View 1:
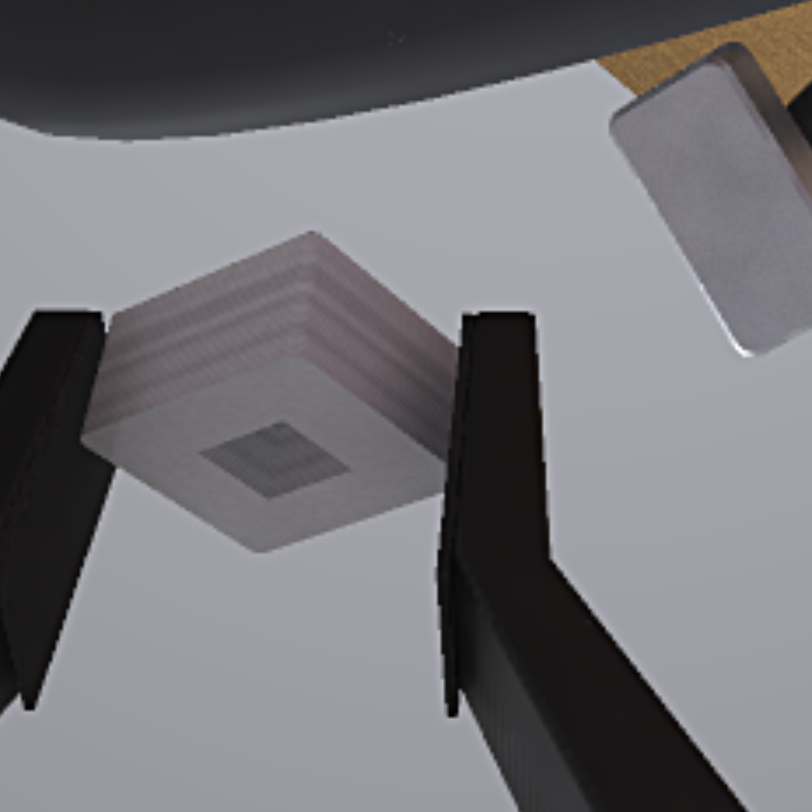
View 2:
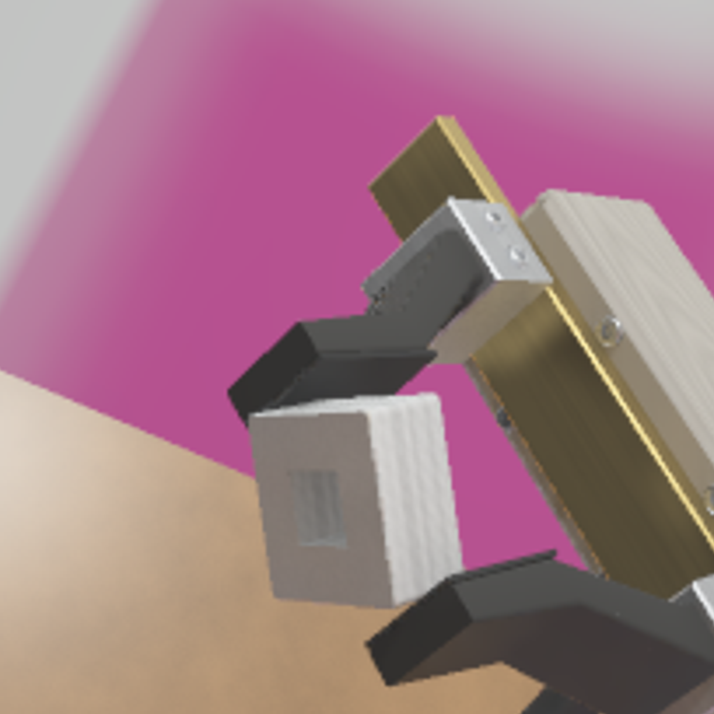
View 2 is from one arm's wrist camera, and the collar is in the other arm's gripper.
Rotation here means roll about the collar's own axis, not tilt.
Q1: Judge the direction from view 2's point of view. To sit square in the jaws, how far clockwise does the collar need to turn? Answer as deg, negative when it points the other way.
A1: -32
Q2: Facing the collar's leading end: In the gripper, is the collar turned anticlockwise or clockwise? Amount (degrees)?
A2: 32° clockwise
